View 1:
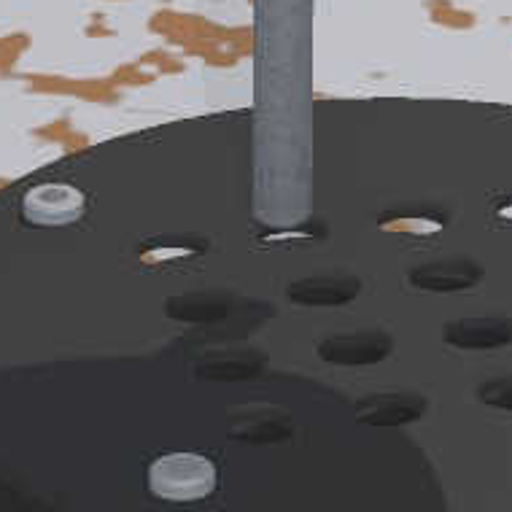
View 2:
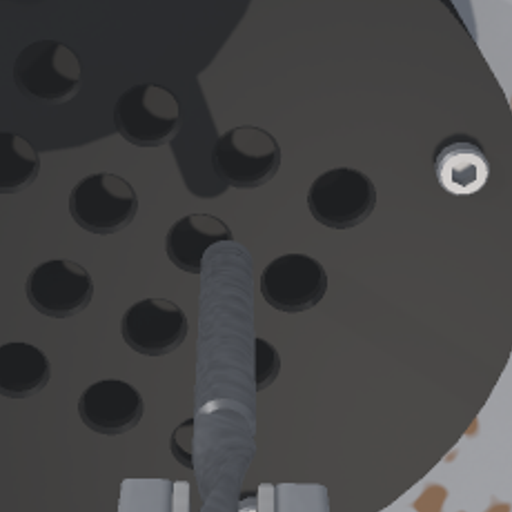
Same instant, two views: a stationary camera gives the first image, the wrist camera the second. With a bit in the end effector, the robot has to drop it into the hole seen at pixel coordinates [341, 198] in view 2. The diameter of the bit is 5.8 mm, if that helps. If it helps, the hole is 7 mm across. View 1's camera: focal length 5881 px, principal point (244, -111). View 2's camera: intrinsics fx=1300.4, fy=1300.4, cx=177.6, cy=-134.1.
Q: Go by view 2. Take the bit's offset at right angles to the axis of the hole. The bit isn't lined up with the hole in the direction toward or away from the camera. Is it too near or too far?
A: Too far

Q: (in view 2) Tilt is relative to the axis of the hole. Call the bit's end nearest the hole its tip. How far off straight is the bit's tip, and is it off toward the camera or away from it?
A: 2°, away from the camera

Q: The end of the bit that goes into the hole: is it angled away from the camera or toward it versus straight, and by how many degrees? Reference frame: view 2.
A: Away from the camera, 2°

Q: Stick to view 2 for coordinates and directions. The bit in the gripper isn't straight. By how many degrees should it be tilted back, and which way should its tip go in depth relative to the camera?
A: 2°, tip toward the camera

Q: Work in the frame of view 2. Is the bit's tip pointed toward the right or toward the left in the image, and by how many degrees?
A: Toward the right, 3°

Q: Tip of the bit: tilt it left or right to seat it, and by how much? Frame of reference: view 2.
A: Left by 3°

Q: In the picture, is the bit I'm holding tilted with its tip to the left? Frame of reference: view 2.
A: No

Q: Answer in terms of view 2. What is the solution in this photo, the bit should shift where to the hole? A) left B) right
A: B

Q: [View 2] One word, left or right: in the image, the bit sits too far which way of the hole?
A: left
